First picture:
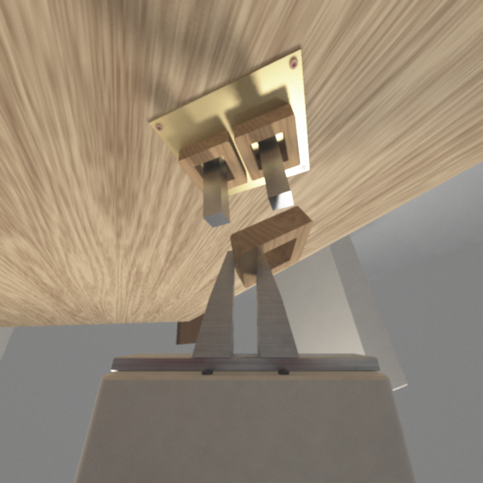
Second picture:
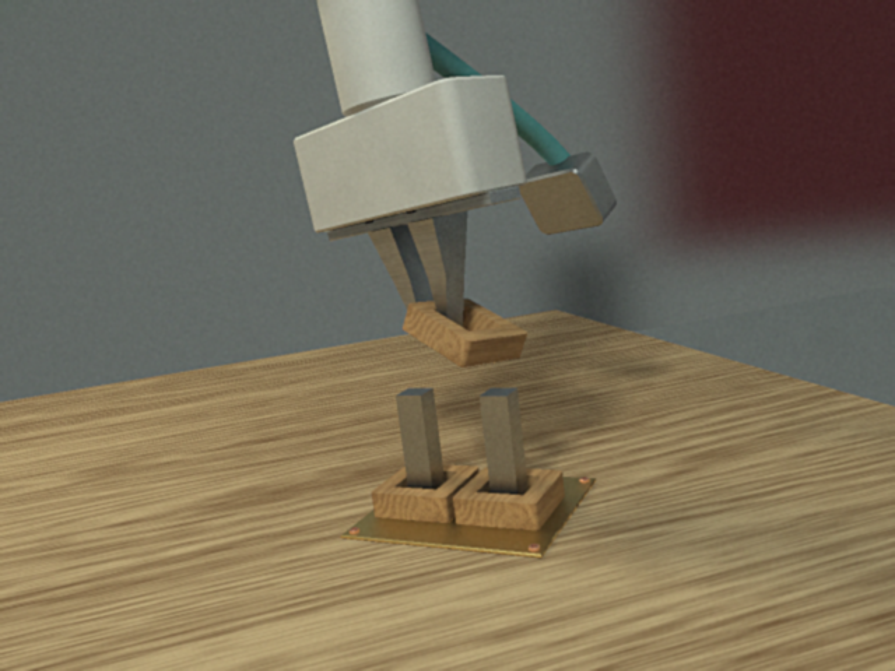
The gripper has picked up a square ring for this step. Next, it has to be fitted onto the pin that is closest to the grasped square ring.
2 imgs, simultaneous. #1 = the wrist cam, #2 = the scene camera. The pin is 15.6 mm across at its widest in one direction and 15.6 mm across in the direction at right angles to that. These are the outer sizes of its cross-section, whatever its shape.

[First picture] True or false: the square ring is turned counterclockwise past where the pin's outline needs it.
False
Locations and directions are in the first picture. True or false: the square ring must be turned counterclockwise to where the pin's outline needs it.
True
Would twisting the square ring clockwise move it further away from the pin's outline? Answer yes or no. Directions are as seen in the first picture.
Yes
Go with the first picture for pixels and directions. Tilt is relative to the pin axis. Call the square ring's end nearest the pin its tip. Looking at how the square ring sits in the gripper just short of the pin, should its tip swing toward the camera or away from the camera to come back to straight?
Its tip should swing 2.1° toward the camera.
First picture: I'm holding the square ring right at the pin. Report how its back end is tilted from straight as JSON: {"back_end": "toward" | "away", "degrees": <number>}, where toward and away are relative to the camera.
{"back_end": "toward", "degrees": 2.1}
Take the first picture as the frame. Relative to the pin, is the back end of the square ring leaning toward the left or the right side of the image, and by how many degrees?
Toward the right side, 23.7 degrees
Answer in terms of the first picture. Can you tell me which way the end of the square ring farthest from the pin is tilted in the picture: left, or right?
Right
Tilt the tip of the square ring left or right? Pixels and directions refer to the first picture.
Right
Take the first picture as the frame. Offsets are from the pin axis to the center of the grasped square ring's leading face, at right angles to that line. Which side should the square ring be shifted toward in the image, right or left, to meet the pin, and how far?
Right, 16.7 mm
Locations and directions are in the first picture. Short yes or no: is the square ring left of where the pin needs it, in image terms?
Yes
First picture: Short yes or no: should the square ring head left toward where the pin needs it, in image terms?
No
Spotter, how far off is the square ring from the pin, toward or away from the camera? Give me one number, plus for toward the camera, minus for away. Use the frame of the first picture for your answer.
-4.1 mm
